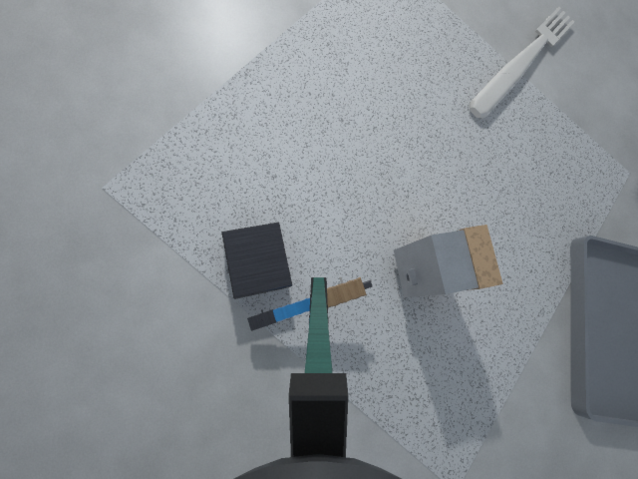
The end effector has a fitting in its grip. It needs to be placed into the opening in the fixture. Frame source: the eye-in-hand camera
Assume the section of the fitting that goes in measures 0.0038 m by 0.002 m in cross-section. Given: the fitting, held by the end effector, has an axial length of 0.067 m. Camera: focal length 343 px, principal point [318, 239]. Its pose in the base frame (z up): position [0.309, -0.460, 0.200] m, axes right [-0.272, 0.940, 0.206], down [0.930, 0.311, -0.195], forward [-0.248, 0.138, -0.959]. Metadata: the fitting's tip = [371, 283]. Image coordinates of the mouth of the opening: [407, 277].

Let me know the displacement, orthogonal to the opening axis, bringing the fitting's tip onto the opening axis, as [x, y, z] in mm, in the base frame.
[0.5, 0.3, -3.0]
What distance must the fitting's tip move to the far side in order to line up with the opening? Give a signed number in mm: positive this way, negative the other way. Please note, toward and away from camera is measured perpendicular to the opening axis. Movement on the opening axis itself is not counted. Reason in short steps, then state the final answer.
Tip at [371, 283], opening at [407, 277]
Gap along the axis ≈ 22.7 mm
Pushed straight in, it lands at [409, 276]
Its miss has a component of 2.5 px to the near side
Scale that way ≈ 0.85 px/mm
Offset = 2.5 / 0.85 = 2.9 mm
Answer: 2.9
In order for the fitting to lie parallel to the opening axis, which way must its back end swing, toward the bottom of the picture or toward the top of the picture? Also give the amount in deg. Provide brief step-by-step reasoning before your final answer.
Tip at [371, 283]
50 mm back along its center line: [281, 313]
If it were straight, that would be at [278, 301]
The difference has a component of 13.5 px toward the bottom of the picture
At about 1.99 px/mm, that's 13.5 / 1.99 = 6.8 mm
Its back end leans asin(6.8 / 50) = 8° that way, so its tip points toward the top of the picture
Answer: 8 degrees up
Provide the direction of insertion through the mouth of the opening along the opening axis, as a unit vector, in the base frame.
[-0.45, 0.89, 0.00]
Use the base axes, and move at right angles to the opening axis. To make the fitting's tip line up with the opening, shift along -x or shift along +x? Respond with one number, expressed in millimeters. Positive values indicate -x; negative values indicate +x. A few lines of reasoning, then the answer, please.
Move toward the bottom of the picture ≈ 0.6 mm, along [0.89, 0.45, 0.00]
Move to the far side ≈ 3.0 mm, along [0.00, 0.00, -1.00]
x: 0.6 × 0.89 + 3.0 × 0.0 = 0.5 mm
Answer: -0.5
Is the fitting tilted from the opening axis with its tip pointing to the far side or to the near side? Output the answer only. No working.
near side
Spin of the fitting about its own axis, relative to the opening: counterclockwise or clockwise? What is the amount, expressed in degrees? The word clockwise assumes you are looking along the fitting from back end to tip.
Unclear from this view: somewhere between 54 degrees clockwise and 10 degrees counterclockwise. I'd look again from closer, or from another side.
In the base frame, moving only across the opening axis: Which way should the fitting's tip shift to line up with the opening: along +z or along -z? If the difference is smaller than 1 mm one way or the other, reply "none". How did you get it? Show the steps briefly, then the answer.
Move toward the bottom of the picture ≈ 0.6 mm, along [0.89, 0.45, 0.00]
Move to the far side ≈ 3.0 mm, along [0.00, 0.00, -1.00]
z: 0.6 × 0.0 + 3.0 × -1.0 = -3.0 mm
Answer: -z
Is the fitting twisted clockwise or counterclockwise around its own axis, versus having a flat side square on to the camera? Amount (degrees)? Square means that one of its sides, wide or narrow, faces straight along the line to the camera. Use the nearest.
Can't tell exactly from this view: somewhere between 13 degrees clockwise and 51 degrees counterclockwise. I'd look again from closer, or from another side.
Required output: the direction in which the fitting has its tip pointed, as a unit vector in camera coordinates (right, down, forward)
[0.95, -0.31, 0.02]
